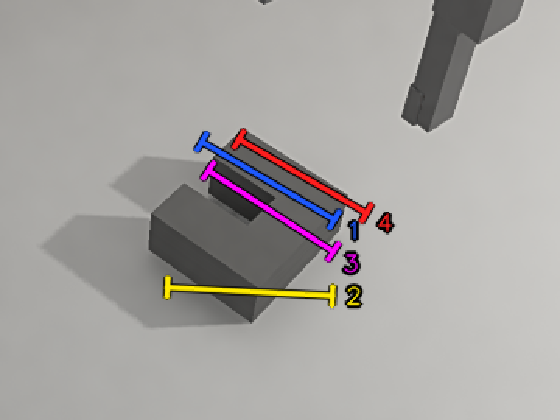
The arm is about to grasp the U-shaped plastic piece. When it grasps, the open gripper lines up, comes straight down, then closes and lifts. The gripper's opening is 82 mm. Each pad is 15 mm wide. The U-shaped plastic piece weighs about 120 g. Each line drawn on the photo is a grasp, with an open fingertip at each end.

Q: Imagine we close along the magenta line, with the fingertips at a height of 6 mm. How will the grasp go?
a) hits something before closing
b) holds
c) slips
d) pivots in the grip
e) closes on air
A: b
